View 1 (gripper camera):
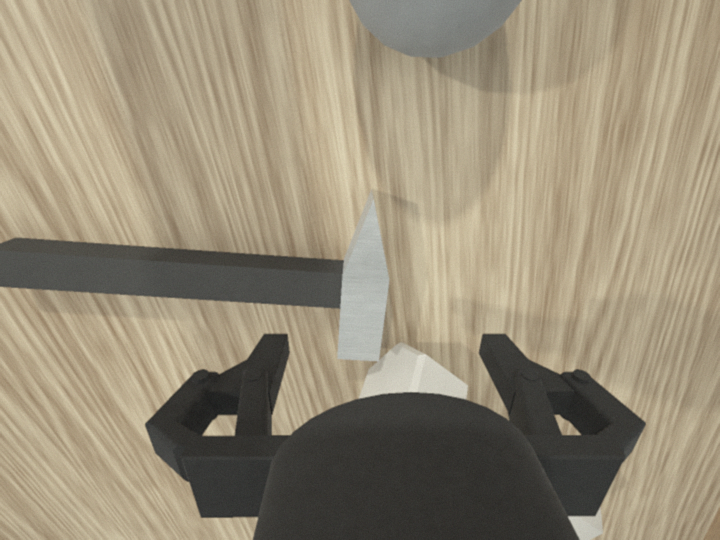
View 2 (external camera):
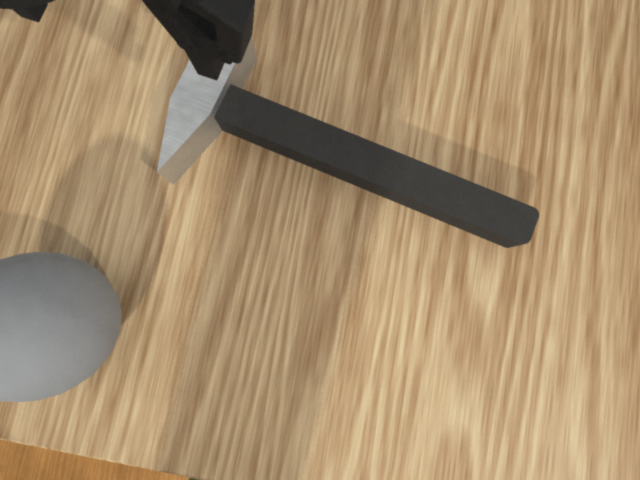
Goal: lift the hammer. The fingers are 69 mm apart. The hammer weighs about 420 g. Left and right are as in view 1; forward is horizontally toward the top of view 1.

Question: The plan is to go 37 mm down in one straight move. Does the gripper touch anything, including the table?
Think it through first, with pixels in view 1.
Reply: Path of the gripper's tip: (384, 343) to (379, 294)
Height above the table: 87 mm to 50 mm
Nothing is in the way.
Answer: No.
